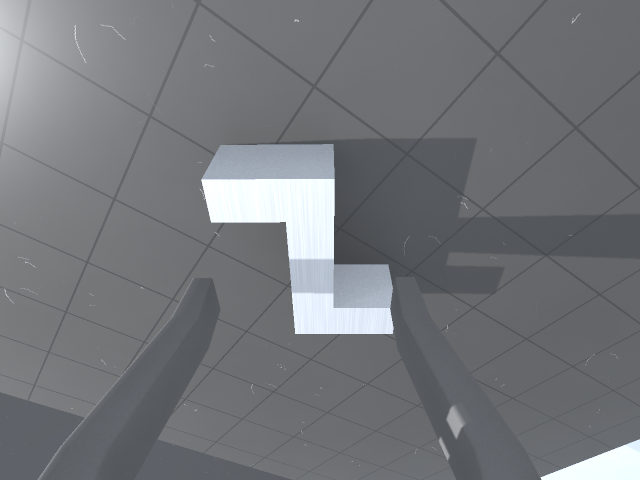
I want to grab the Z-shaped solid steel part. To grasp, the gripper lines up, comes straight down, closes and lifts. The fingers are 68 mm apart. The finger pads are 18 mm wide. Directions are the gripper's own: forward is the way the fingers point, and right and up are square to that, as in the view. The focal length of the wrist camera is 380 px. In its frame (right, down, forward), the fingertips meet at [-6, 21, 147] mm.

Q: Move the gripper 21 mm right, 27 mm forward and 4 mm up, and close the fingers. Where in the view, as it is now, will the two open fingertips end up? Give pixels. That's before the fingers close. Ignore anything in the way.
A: [277, 243] and [434, 242]

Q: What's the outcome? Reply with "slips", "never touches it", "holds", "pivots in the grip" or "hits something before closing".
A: holds

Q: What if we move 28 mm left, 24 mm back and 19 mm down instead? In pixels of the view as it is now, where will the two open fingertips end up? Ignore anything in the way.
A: [135, 377] and [318, 378]

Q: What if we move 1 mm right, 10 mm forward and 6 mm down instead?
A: [227, 288] and [390, 287]

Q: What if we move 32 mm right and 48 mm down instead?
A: [304, 368] and [452, 368]

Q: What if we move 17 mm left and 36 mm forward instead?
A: [198, 239] and [344, 238]

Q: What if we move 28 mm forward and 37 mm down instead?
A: [243, 306] and [377, 306]

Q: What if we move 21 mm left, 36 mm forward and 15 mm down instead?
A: [197, 264] and [336, 263]
